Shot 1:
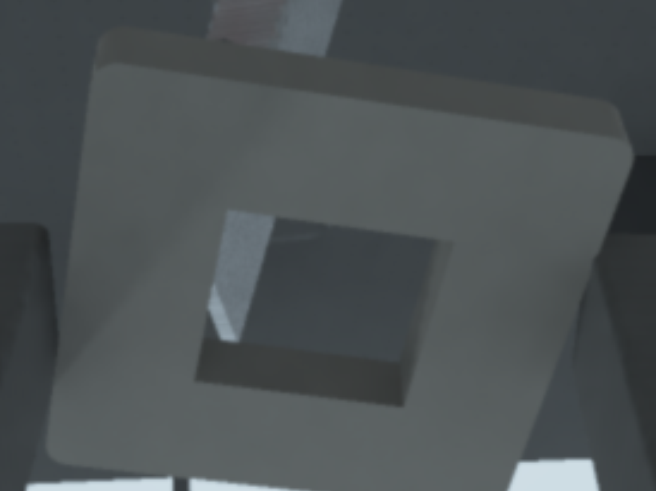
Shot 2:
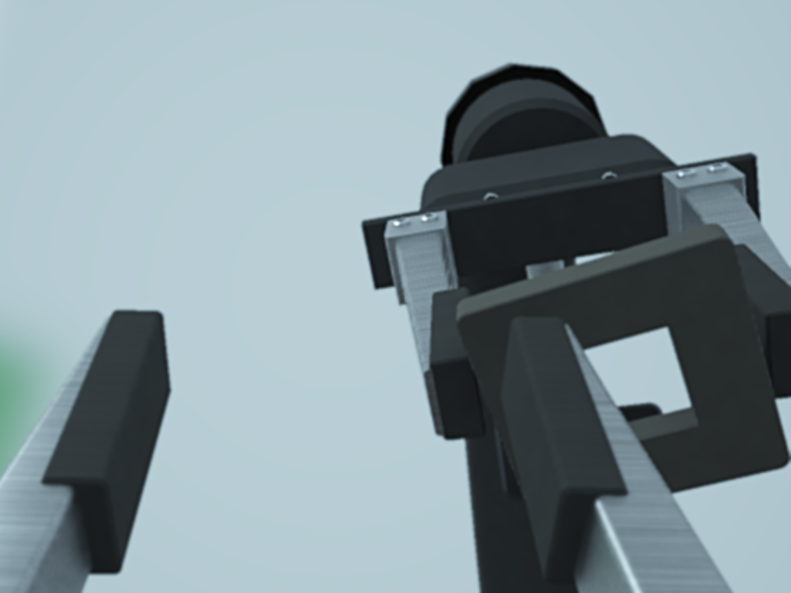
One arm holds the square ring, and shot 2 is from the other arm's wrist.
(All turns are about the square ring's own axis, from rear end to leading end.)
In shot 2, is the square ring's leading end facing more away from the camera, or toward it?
toward
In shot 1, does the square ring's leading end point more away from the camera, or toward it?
away
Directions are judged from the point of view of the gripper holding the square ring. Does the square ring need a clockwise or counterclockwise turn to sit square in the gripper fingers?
counterclockwise
